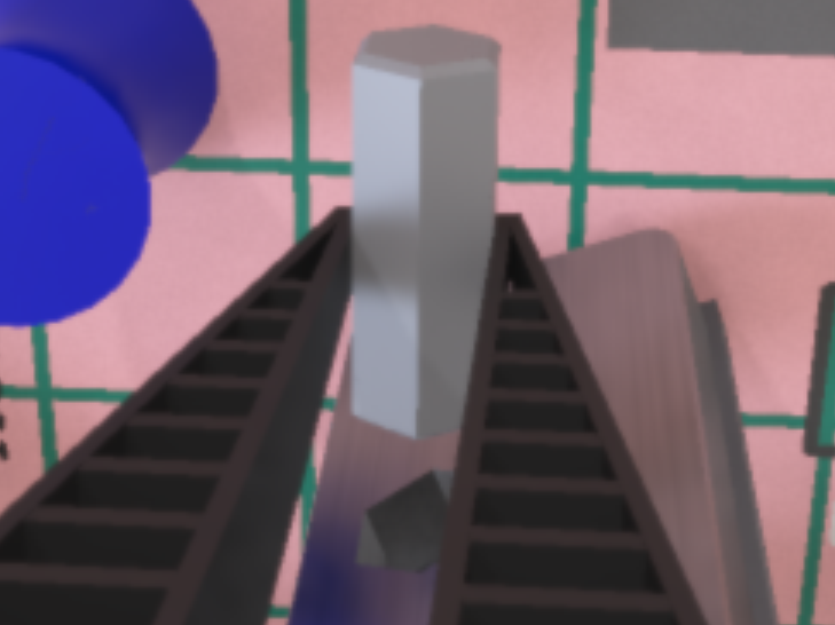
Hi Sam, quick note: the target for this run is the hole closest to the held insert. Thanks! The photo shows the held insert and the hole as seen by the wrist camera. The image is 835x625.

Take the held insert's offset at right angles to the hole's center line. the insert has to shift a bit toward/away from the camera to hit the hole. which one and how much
toward, 6.1 mm
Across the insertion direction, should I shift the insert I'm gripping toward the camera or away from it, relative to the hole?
I should shift it toward the camera.
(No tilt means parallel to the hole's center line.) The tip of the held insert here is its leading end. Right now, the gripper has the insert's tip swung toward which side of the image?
Left
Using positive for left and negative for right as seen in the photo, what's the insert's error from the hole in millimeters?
-4.8 mm
